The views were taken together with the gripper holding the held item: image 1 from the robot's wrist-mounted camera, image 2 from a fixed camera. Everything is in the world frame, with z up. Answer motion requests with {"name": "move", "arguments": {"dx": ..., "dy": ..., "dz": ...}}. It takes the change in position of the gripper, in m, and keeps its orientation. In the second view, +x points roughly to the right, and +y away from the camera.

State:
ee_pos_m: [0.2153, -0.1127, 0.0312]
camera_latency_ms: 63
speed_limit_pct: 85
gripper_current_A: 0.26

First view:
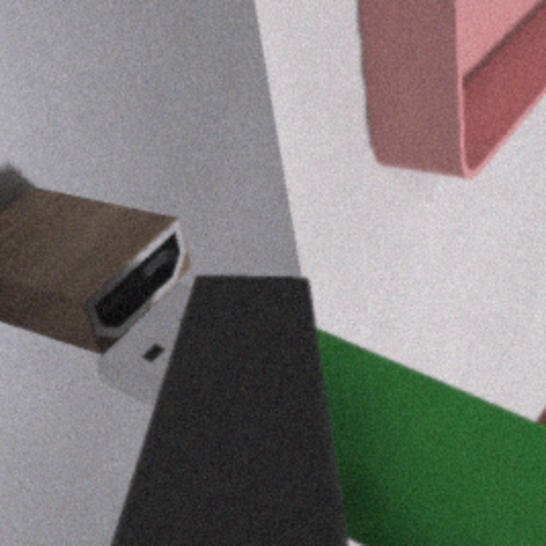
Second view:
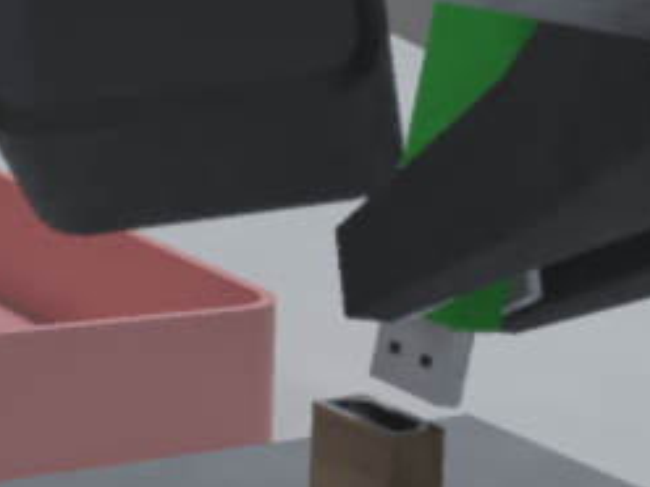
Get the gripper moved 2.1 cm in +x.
{"name": "move", "arguments": {"dx": 0.0210, "dy": 0.0000, "dz": 0.0000}}
